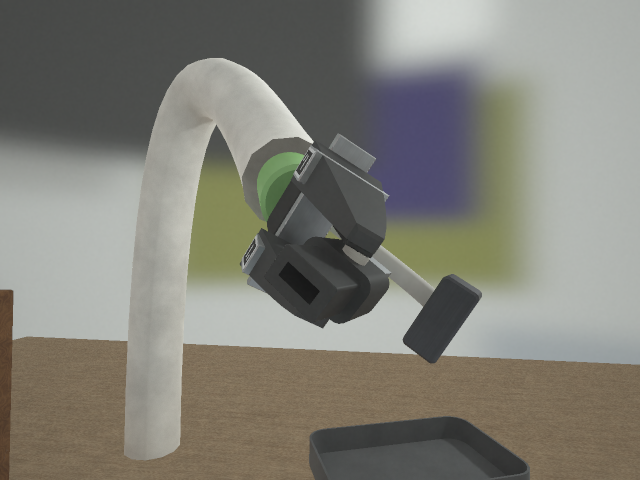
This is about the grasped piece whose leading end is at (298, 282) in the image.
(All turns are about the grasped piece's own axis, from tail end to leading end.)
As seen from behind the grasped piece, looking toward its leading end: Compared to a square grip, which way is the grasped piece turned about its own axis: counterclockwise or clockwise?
Counterclockwise

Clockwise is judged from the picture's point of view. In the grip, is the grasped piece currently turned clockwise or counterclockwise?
Clockwise
